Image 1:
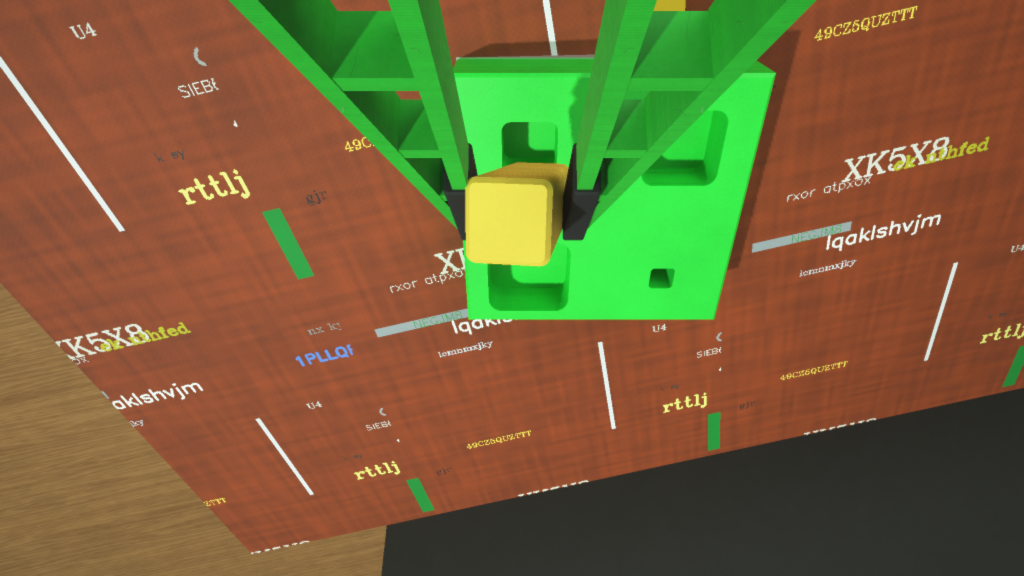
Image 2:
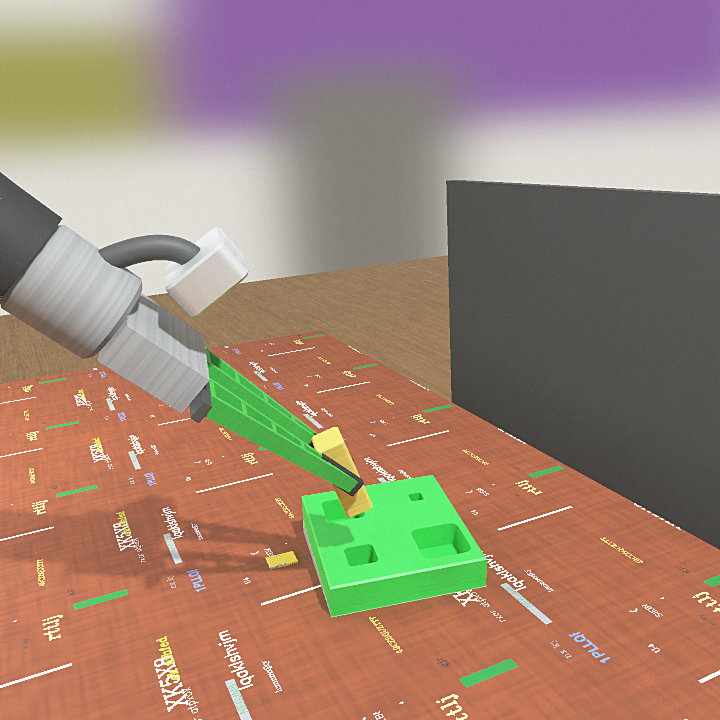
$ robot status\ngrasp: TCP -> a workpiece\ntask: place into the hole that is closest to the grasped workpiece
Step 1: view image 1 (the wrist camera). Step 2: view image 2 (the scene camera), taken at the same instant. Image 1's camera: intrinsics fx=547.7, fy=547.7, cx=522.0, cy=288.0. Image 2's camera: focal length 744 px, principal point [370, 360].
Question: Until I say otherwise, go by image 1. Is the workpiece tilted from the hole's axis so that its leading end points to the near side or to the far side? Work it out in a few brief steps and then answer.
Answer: Leading end at [539, 192]
50 mm back along its center line: [516, 214]
If it were straight, that would be at [544, 277]
The difference has a component of 58.2 px to the near side
At about 3.57 px/mm, that's 58.2 / 3.57 = 16.3 mm
Its back end leans asin(16.3 / 50) = 19° that way, so its leading end points to the far side
=> far side

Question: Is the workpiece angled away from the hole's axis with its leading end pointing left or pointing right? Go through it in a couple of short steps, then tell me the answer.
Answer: Leading end at [539, 192]
50 mm back along its center line: [516, 214]
If it were straight, that would be at [544, 277]
The difference has a component of 24.6 px left
At about 4.12 px/mm, that's 24.6 / 4.12 = 6.0 mm
Its back end leans asin(6.0 / 50) = 7° that way, so its leading end points right
=> right
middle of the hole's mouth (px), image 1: [529, 149]
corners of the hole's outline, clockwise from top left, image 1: [501, 122], [558, 122], [556, 176], [502, 176]
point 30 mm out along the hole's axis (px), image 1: [530, 181]
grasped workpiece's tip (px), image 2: [357, 505]
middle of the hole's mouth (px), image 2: [360, 554]
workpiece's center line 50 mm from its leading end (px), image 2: [333, 453]
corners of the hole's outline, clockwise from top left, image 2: [342, 548], [371, 543], [379, 561], [349, 567]
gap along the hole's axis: 39.5 mm
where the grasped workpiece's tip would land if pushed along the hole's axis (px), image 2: [359, 552]
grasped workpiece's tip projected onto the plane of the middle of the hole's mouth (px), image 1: [536, 149]

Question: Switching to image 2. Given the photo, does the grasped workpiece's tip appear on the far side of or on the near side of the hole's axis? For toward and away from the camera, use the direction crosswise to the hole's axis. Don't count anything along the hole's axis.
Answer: far side
